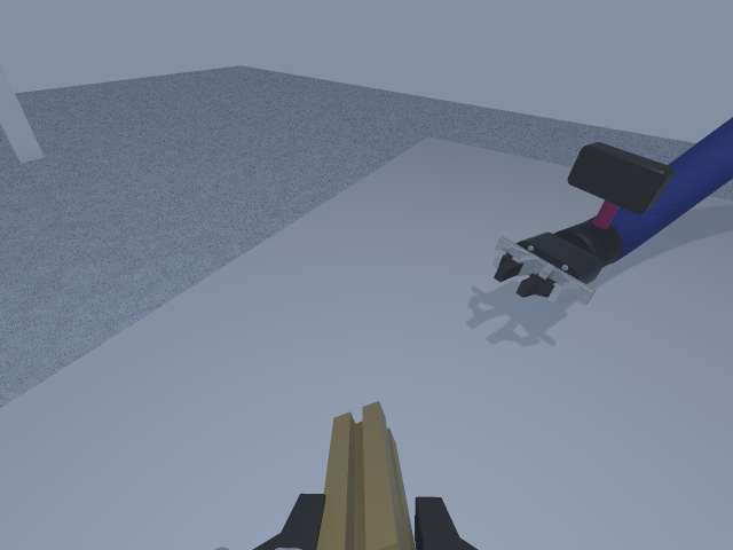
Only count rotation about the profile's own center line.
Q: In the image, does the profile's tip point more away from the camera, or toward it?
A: Away

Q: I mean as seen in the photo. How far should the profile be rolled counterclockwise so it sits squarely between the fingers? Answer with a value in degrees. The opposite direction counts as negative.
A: -22

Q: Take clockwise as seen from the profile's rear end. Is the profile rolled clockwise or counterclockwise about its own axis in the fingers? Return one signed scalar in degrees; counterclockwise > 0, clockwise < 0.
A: 22

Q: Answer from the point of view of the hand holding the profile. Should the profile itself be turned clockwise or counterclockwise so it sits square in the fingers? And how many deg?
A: Clockwise, 22 deg

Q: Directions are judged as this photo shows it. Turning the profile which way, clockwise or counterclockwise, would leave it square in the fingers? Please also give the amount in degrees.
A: Clockwise, 22 deg
